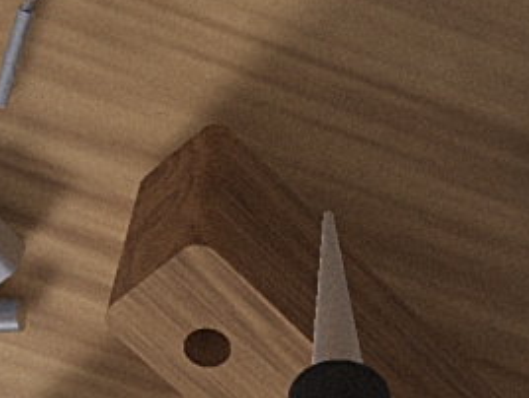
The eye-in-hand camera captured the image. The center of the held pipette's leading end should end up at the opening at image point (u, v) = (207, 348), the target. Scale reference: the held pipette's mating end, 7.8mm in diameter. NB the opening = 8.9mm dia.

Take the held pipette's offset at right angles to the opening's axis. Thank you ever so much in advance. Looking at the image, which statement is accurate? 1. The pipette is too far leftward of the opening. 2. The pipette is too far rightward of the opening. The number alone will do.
2

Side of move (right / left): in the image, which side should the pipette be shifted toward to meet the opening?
Left

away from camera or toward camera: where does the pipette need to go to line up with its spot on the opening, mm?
away from camera, 29.4 mm
